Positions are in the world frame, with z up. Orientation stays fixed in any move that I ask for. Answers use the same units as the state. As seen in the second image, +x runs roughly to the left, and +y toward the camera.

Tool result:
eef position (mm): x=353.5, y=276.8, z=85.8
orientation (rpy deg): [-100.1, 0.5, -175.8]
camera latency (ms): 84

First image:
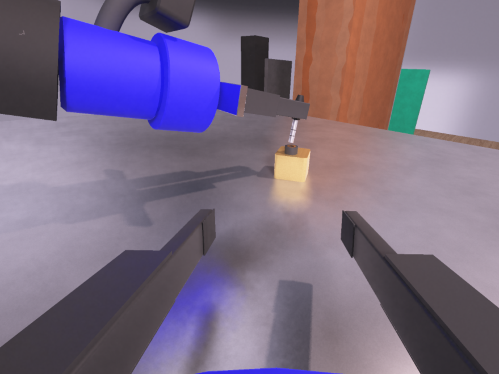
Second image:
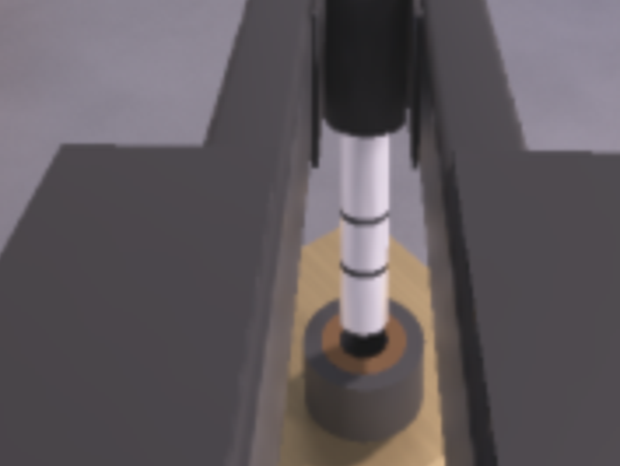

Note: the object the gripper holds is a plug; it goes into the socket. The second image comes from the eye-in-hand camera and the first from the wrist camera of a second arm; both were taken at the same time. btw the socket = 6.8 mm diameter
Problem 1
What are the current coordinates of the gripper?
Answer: x=353.5, y=276.8, z=85.8
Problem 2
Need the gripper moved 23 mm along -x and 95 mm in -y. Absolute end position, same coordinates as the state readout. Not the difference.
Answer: x=330.5, y=181.8, z=85.8
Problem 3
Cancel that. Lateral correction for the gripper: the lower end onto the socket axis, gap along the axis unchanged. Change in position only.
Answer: x=0.1, y=-1.8, z=0.0
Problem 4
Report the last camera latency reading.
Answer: 84 ms
